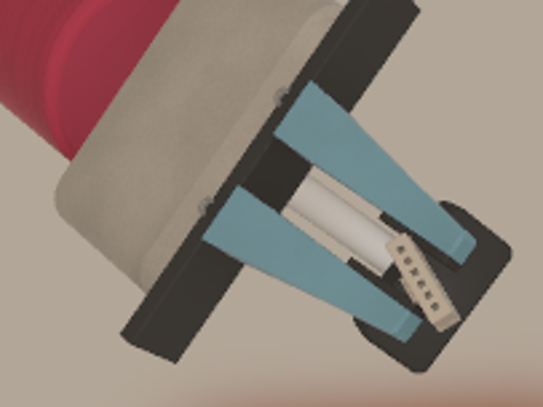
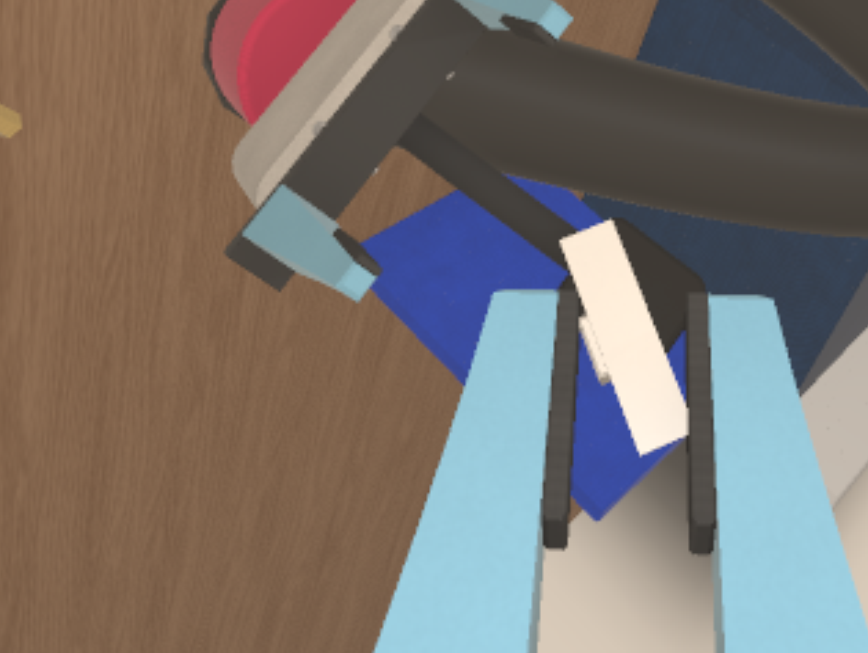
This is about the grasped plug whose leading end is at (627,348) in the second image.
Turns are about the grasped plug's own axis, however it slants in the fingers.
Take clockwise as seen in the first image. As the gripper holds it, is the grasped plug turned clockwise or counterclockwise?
clockwise
